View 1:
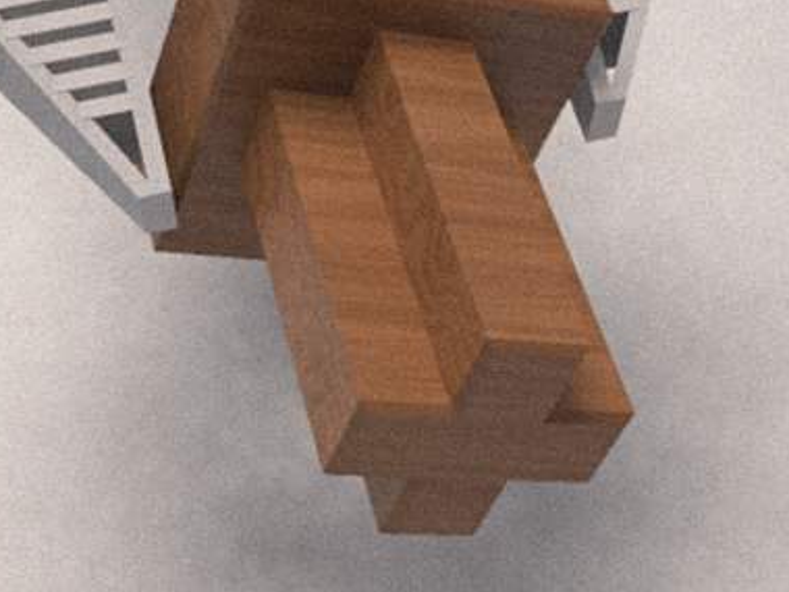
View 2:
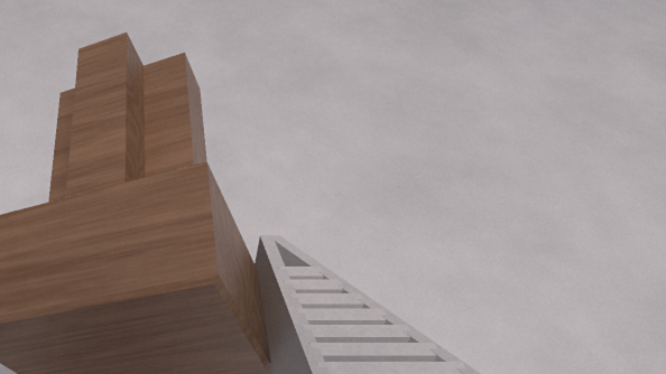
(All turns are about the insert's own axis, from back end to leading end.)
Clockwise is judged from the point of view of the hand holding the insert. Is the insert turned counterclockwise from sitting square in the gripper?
yes
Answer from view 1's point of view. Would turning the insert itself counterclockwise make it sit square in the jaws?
yes
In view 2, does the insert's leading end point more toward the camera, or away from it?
away
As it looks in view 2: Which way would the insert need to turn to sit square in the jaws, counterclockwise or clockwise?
clockwise
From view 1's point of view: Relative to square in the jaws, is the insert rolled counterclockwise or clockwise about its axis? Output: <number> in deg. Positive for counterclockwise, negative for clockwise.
-23
